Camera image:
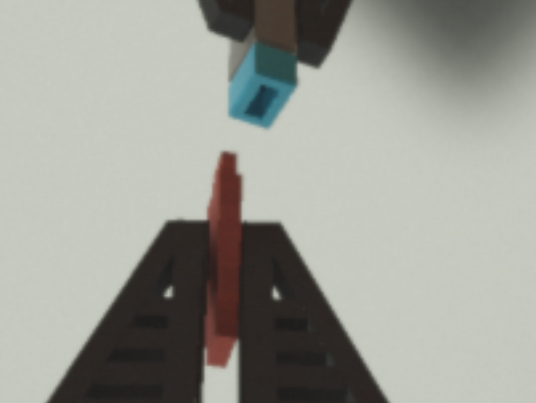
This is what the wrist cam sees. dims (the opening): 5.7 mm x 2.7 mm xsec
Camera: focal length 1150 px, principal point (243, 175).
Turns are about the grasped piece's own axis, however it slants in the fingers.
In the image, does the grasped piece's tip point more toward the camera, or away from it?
Away
